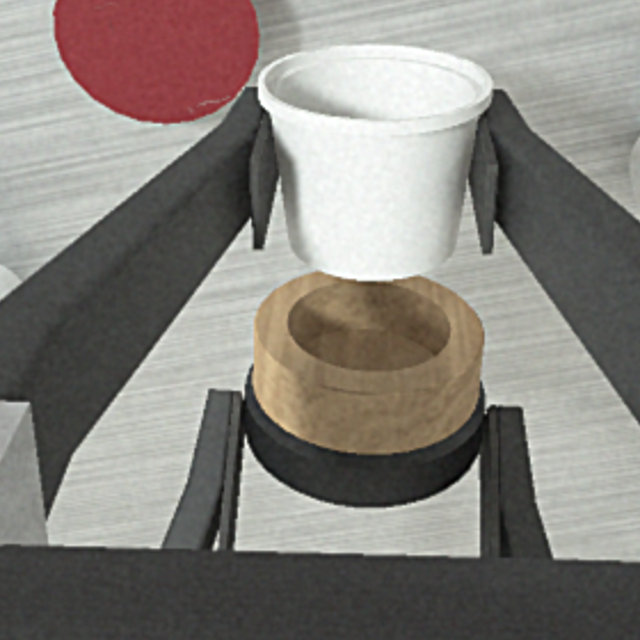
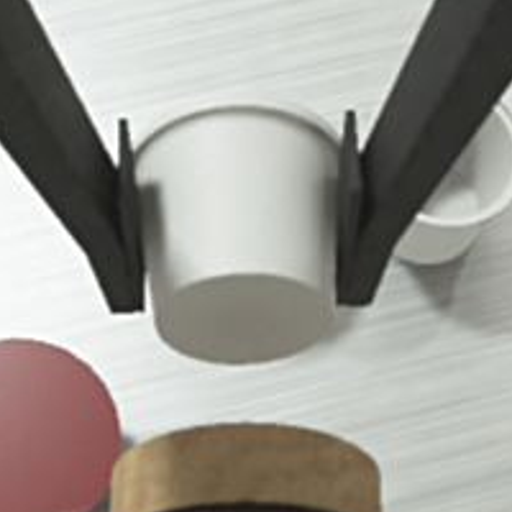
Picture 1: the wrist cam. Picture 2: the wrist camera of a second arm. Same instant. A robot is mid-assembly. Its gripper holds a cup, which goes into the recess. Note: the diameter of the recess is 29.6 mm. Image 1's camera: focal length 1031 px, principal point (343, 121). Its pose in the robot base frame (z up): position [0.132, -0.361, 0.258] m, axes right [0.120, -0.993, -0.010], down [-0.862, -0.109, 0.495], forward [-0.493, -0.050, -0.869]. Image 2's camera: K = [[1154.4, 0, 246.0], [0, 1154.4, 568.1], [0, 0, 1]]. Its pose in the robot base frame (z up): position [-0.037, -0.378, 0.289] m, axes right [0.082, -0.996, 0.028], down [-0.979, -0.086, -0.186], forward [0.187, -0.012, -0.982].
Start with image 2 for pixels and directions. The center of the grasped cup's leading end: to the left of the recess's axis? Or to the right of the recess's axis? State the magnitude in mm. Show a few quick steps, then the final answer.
Leading end at (243, 322), recess at (246, 479)
Gap along the axis ≈ 22.3 mm
Pushed straight in, it lands at (243, 454)
Its miss has a component of 3.4 px left
Scale that way ≈ 6.58 px/mm
Offset = 3.4 / 6.58 = 0.5 mm
Final answer: 0.5 mm left
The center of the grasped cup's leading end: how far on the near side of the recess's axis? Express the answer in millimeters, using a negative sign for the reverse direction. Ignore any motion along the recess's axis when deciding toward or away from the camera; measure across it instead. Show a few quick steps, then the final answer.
Image 2: leading end at (243, 322), recess at (246, 479)
Image 1: leading end at (372, 237), recess at (369, 323)
Let g be the gap along the axis, d the offset away from image 2's camera, and s the offset to the right in image 2
s ≈ -0.5 mm
In image 2 it looks 24.1 mm out along the axis: 0.92 g - 0.39 d = 24.1
In image 1 it looks 13.8 mm out along the axis: 0.84 g + 0.54 d + 0.01 s = 13.8
Solving: g = 22.3 mm, d = -9.2 mm
Final answer: 9.2
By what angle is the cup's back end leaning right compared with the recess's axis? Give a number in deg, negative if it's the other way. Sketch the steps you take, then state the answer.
Leading end at (243, 322)
20 mm back along its center line: (238, 212)
If it were straight, that would be at (243, 212)
The difference has a component of 5.1 px left
At about 6.25 px/mm, that's 5.1 / 6.25 = 0.8 mm
Its back end leans asin(0.8 / 20) = 2° that way, so its leading end points right
Final answer: -2
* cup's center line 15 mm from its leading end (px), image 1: (373, 153)
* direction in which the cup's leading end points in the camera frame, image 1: [0.00, 0.93, 0.37]
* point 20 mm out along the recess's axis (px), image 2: (246, 364)
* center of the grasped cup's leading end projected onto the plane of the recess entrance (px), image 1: (365, 352)
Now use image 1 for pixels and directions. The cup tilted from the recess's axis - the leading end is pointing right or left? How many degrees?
2 degrees right
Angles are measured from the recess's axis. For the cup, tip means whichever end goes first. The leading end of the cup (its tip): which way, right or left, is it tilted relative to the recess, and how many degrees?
Right, 2°
